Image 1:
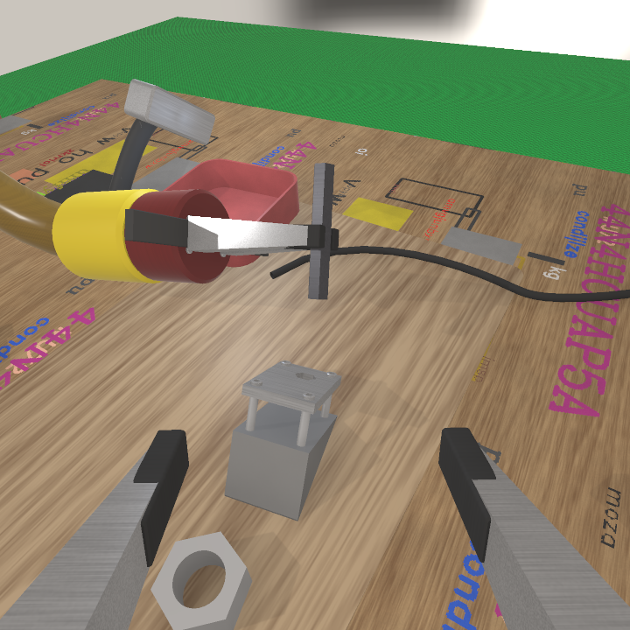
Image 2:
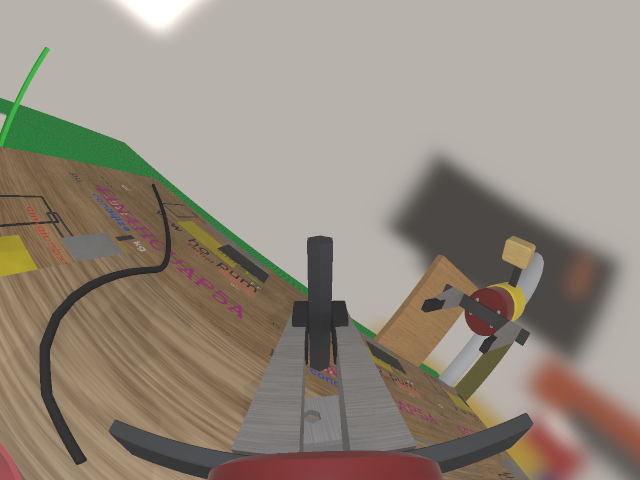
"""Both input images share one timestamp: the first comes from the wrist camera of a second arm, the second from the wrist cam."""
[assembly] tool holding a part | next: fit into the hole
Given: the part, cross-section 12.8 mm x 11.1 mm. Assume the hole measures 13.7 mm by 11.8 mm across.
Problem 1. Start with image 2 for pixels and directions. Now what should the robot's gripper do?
Swing the part's tail end 2.3° to the right and 8.5° away from the viewer, pivoting on its tip. Turn it 9.8° anticlockwise, as seen from its tail end. Shift the part 3.1 mm to the left and 1.5 mm toward the viewer. Then slide it straight in.
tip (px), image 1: (317, 299)
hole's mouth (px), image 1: (305, 376)
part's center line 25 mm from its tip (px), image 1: (319, 255)
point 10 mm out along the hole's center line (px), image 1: (308, 360)
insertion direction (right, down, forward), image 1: [-0.16, 0.97, 0.19]
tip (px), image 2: (319, 363)
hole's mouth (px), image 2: (311, 416)
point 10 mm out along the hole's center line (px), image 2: (312, 407)
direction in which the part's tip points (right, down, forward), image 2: [0.00, 0.94, 0.33]
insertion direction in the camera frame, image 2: [-0.05, 0.98, 0.19]
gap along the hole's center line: 48.7 mm
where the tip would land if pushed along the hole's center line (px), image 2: (316, 415)
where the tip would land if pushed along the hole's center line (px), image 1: (304, 378)
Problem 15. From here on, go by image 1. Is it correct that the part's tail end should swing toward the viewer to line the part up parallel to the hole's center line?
yes
